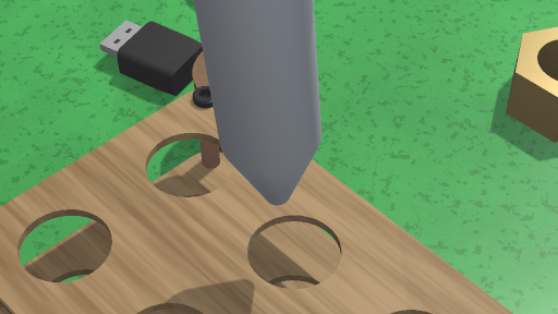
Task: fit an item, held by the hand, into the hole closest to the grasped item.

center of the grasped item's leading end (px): [277, 196]
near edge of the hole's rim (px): [294, 288]
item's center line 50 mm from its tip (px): [254, 5]
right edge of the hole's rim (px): [341, 251]
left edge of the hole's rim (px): [247, 251]
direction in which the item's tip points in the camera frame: [0.07, 0.57, 0.82]
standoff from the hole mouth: 19 mm
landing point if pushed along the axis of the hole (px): [278, 253]
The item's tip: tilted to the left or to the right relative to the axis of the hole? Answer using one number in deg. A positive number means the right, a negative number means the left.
4
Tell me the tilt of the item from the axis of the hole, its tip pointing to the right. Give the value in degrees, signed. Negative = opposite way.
4
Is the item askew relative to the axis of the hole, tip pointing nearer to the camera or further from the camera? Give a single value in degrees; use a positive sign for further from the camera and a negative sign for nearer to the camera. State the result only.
1
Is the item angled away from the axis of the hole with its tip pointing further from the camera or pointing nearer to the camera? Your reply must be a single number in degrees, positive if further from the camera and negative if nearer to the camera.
1
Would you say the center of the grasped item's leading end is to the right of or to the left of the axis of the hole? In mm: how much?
left, 4 mm
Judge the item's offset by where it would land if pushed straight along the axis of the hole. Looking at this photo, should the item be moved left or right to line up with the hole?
It should be moved right.
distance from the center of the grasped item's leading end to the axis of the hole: 4 mm
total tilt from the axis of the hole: 5 degrees
